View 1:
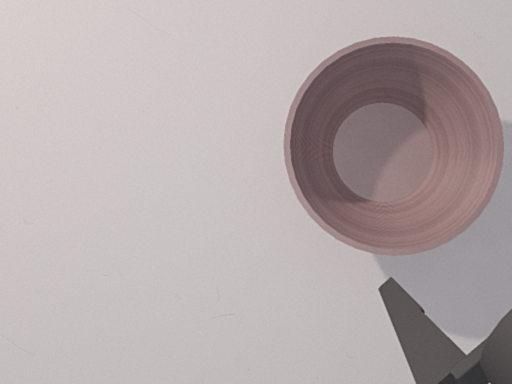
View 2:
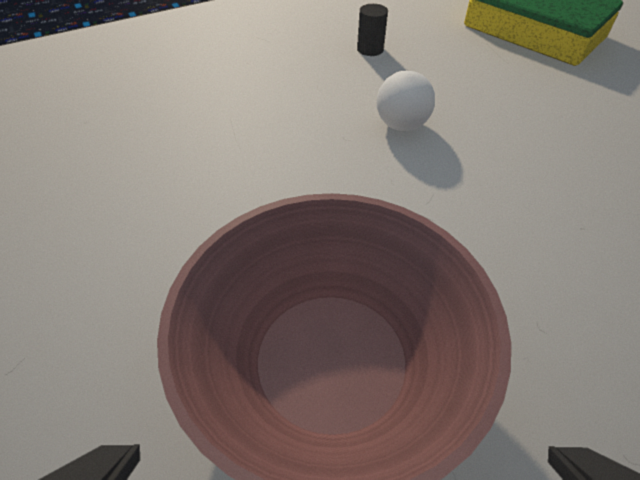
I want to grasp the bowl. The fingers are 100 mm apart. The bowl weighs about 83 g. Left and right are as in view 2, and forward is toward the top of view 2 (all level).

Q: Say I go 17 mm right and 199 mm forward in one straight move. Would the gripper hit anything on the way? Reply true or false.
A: false
